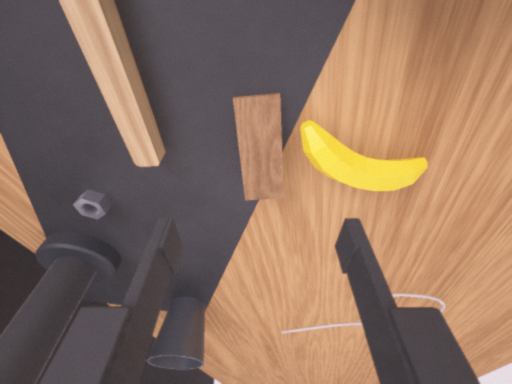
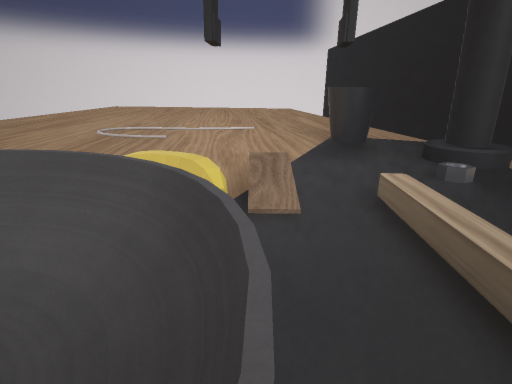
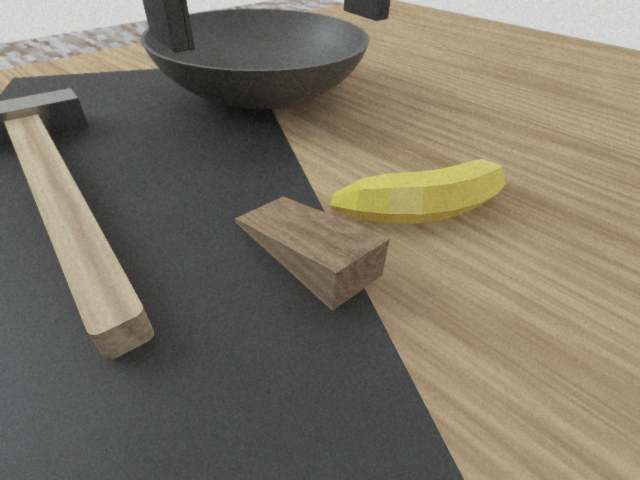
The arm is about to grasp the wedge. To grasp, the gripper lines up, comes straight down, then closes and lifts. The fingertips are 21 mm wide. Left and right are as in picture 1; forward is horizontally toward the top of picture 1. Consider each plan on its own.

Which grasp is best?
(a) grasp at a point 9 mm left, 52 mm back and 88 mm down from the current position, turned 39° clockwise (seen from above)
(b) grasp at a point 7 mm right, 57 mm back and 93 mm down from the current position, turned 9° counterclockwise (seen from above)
(b)
